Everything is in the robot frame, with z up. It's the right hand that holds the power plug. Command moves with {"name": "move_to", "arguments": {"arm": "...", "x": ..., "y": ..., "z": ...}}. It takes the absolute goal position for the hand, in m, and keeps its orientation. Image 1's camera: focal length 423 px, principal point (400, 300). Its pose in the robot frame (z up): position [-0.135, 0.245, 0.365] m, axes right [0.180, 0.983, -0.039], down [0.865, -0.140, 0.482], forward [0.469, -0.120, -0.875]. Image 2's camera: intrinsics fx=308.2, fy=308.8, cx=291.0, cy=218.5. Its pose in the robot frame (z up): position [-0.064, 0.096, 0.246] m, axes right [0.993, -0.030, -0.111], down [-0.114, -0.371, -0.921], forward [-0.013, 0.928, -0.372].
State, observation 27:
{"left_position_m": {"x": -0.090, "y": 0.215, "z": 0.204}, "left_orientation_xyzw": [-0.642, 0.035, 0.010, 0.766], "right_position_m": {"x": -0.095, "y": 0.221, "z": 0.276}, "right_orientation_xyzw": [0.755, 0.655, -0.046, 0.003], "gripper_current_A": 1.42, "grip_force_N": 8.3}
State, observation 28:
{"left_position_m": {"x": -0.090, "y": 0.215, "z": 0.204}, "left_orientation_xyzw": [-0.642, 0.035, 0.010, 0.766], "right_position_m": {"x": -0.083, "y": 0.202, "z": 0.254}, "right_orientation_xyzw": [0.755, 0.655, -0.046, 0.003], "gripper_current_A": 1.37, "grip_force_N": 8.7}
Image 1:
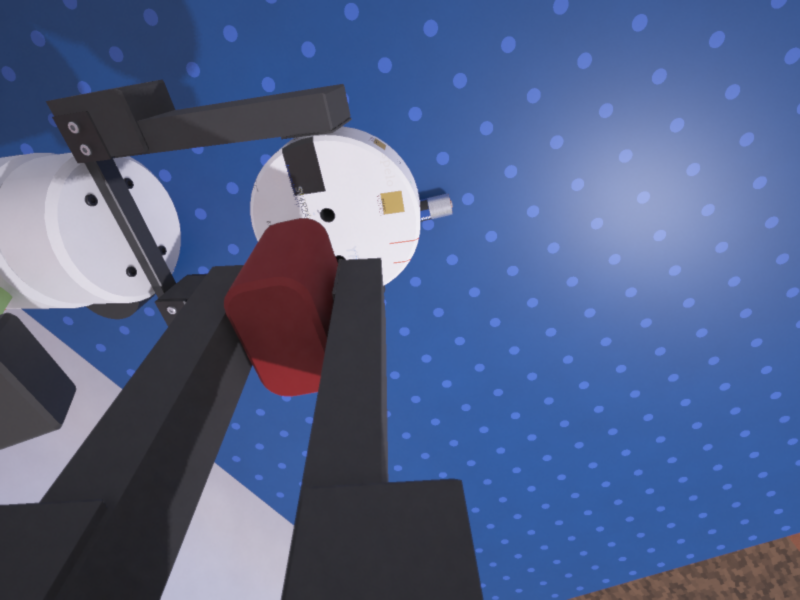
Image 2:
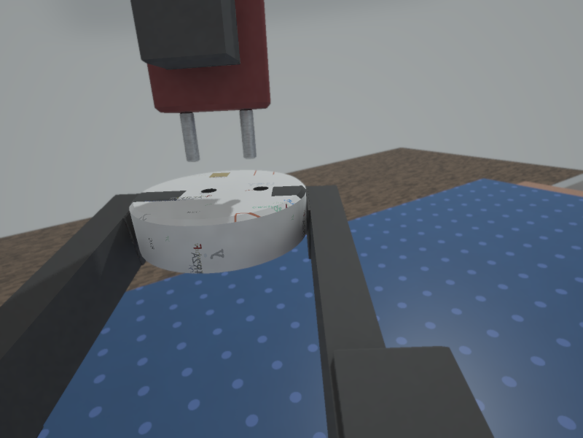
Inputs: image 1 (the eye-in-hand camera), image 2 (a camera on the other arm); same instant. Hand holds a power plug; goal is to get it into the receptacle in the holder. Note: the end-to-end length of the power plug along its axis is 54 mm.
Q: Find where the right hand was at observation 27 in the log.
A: {"x": -0.095, "y": 0.221, "z": 0.276}
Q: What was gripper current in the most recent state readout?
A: 1.37 A
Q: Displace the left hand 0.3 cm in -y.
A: {"name": "move_to", "arguments": {"arm": "left", "x": -0.090, "y": 0.212, "z": 0.204}}
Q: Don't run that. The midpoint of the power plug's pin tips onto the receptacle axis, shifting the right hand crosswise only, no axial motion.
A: {"name": "move_to", "arguments": {"arm": "right", "x": -0.081, "y": 0.206, "z": 0.254}}
